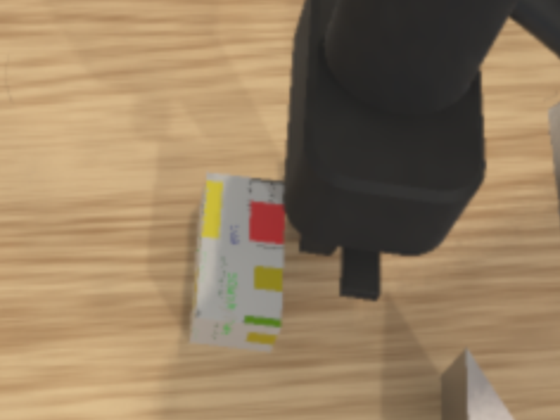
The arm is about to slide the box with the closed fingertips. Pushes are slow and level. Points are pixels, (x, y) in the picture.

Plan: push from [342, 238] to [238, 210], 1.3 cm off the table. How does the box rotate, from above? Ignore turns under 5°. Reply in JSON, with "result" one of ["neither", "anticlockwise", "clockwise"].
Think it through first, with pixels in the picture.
In the picture, it goes mostly left.
The center of mass is at [237, 260].
The push's line passes above the center of mass.
Pushing left, above the center of mass, turns it counterclockwise.
Answer: {"result": "anticlockwise"}
